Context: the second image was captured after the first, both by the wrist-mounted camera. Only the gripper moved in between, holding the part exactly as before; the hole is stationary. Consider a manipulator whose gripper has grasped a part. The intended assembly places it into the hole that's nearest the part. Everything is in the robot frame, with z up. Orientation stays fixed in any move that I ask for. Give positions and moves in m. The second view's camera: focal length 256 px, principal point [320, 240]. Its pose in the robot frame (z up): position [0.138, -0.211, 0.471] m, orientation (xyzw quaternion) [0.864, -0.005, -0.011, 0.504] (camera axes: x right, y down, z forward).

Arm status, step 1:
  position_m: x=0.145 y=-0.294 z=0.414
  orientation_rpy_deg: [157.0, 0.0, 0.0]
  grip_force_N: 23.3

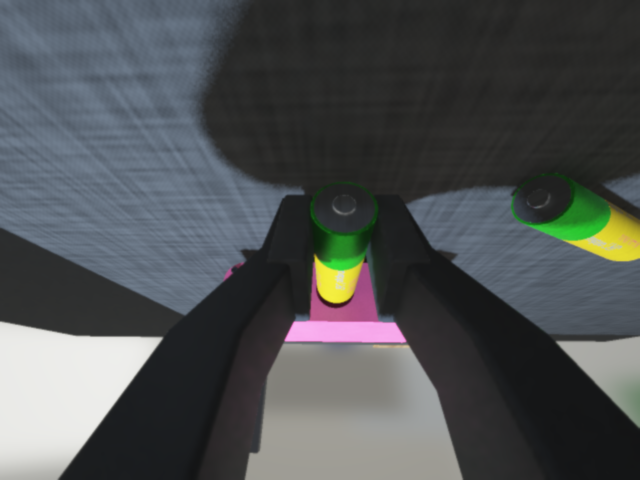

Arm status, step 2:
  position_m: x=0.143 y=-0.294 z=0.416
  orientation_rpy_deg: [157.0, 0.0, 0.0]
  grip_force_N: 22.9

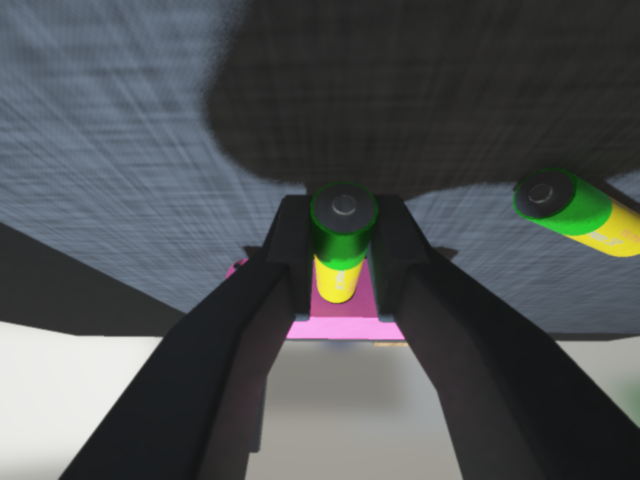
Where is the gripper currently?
x=0.143 y=-0.294 z=0.416

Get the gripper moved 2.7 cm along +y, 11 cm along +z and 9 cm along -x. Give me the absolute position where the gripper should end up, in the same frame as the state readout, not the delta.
x=0.053 y=-0.267 z=0.526
